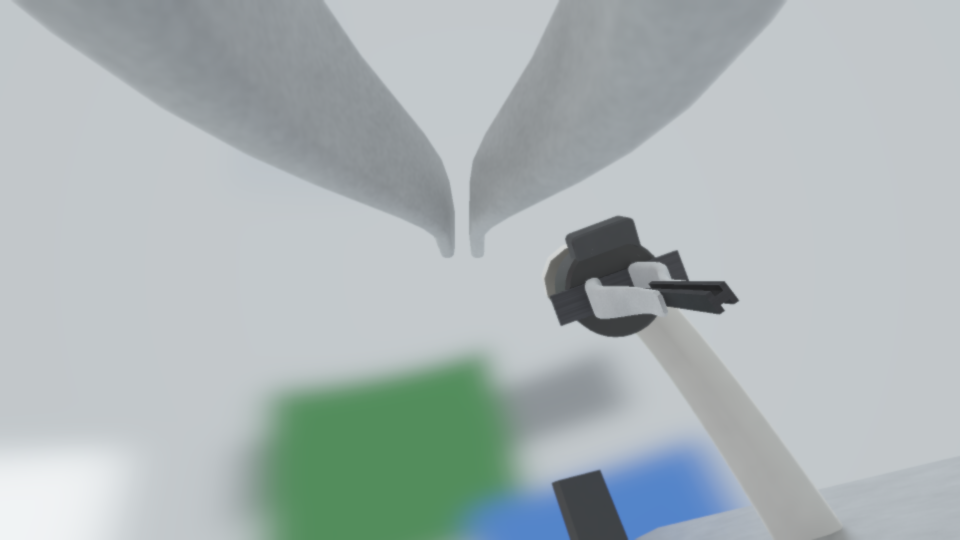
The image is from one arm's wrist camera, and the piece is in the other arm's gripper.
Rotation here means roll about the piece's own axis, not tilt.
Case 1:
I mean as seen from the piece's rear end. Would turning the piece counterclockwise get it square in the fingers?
yes
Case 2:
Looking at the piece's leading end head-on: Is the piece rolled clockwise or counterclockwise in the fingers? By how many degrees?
16 degrees counterclockwise
